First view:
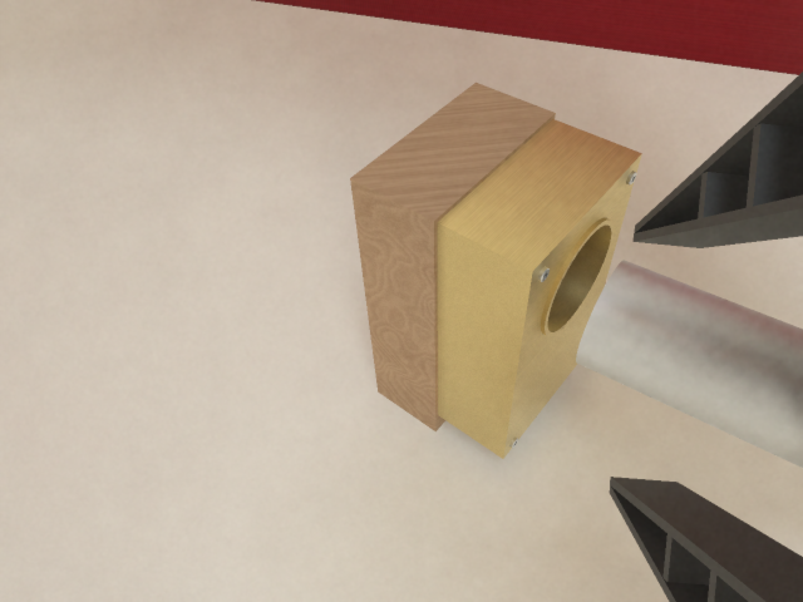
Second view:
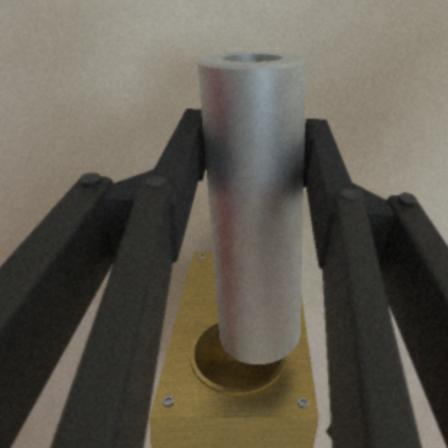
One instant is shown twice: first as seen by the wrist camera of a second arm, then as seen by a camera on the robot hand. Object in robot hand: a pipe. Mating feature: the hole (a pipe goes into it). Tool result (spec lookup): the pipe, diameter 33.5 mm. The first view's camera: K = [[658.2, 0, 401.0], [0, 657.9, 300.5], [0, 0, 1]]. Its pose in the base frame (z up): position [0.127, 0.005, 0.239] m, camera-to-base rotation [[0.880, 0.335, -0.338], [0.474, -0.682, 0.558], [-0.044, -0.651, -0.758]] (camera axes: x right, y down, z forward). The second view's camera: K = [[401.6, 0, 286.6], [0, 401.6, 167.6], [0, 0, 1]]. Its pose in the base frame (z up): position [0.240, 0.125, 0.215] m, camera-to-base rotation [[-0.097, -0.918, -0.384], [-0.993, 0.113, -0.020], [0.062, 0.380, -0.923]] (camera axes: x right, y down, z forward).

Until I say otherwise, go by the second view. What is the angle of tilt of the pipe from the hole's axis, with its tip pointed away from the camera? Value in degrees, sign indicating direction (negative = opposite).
0.6
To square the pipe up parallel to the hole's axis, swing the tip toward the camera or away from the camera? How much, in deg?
toward, 0.6°
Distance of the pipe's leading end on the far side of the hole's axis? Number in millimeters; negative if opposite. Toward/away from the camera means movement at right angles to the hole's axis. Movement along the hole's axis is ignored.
0
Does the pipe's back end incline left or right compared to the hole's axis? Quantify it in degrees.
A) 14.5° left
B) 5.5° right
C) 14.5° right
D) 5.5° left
D
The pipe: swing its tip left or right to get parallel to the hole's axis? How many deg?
left, 5.5°
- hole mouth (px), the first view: (580, 279)
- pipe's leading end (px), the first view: (601, 312)
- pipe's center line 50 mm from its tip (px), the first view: (778, 387)
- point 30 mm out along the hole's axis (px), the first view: (671, 325)
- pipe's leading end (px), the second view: (260, 330)
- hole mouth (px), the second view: (238, 350)
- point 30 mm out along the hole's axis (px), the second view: (243, 293)
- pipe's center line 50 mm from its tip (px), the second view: (257, 227)
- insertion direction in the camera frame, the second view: [-0.10, 0.92, 0.37]
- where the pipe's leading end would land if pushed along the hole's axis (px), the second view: (258, 351)
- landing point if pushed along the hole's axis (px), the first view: (566, 294)
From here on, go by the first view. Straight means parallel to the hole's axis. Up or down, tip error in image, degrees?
Down 4.4°
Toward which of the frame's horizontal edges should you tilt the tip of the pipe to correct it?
Toward the top edge
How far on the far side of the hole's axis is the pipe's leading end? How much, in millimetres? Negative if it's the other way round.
-6
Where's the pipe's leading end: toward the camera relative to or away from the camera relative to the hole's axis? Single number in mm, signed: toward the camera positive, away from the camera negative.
6
